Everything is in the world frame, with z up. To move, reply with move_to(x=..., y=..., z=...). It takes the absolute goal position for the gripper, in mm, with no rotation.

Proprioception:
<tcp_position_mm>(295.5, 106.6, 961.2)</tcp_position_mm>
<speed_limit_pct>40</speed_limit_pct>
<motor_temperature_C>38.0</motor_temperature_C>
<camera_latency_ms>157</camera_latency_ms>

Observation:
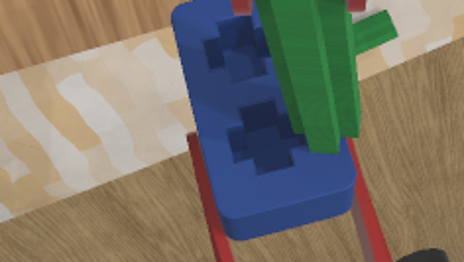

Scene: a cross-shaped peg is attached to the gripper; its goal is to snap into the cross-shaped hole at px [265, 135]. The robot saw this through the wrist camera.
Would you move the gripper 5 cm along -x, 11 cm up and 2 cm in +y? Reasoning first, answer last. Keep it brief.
Now at (295.5, 106.6, 961.2)
Move by (-50.0, 20.0, 110.0)
x: 295.5 - 50.0 = 245.5
y: 106.6 + 20.0 = 126.6
z: 961.2 + 110.0 = 1071.2
Answer: move_to(x=245.5, y=126.6, z=1071.2)
